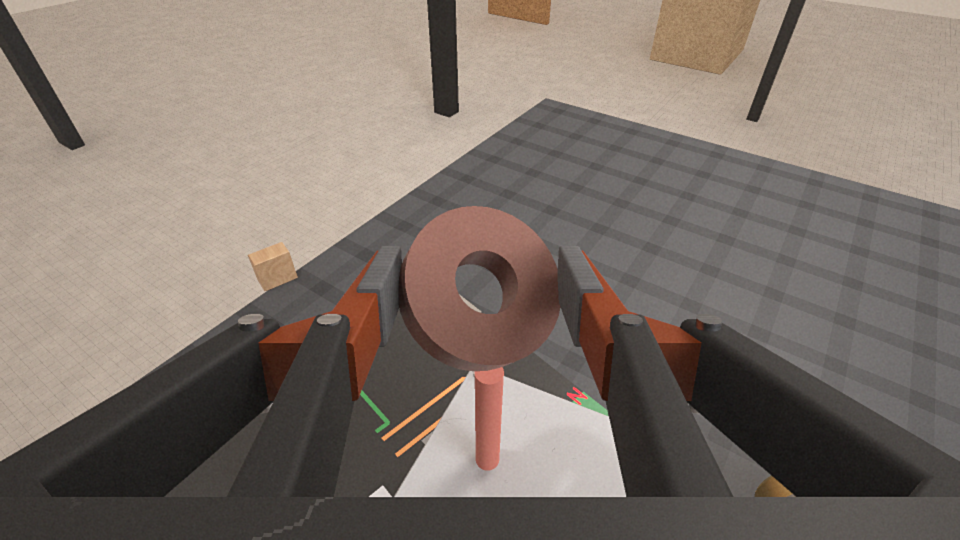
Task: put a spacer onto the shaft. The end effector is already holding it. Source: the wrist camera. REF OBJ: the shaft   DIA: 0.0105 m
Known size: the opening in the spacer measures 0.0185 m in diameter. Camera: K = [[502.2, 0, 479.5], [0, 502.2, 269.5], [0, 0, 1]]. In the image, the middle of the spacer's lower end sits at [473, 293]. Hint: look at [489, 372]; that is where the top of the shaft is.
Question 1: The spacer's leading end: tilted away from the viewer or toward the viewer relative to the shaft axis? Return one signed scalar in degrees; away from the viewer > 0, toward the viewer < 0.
28

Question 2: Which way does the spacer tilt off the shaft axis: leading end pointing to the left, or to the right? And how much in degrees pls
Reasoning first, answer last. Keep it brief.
Leading end at [473, 293]
10 mm back along its center line: [485, 283]
If it were straight, that would be at [473, 268]
The difference has a component of 11.8 px to the right
At about 3.54 px/mm, that's 11.8 / 3.54 = 3.3 mm
Its upper end leans asin(3.3 / 10) = 19° that way, so its leading end points to the left
=> Left, 19°

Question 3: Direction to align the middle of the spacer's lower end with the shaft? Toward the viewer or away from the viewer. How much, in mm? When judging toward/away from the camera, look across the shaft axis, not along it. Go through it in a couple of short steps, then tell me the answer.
Leading end at [473, 293], shaft at [489, 372]
Gap along the axis ≈ 42.3 mm
Pushed straight on, it lands at [474, 378]
Its miss has a component of 6.8 px toward the viewer
Scale that way ≈ 2.32 px/mm
Offset = 6.8 / 2.32 = 2.9 mm
=> Away, 2.9 mm

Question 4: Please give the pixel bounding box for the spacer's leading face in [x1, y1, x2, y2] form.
[397, 222, 543, 371]

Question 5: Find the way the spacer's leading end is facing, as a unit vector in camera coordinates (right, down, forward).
[-0.33, 0.32, 0.89]

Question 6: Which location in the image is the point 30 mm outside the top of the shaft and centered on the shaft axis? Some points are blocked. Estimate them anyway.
[490, 314]

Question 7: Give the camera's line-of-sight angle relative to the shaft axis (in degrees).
37°

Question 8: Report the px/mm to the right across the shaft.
2.8
